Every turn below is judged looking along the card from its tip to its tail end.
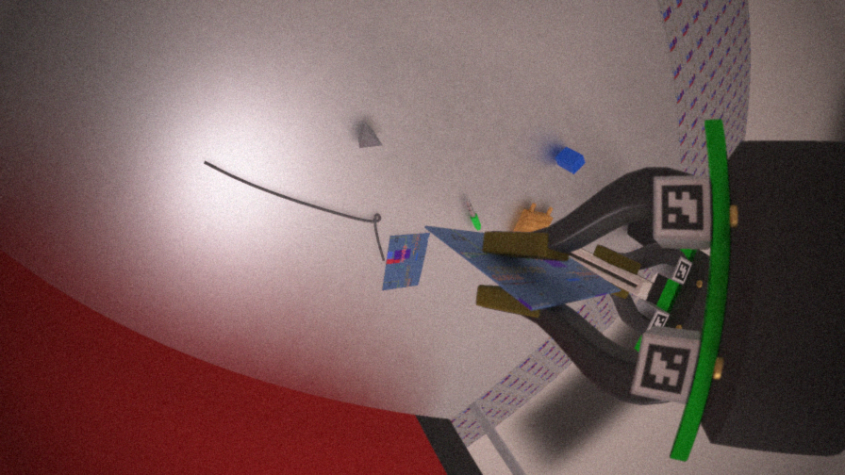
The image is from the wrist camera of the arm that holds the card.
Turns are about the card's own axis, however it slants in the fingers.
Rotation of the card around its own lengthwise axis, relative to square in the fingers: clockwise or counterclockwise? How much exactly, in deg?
Counterclockwise, 25 deg
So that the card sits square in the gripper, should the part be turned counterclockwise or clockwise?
Clockwise
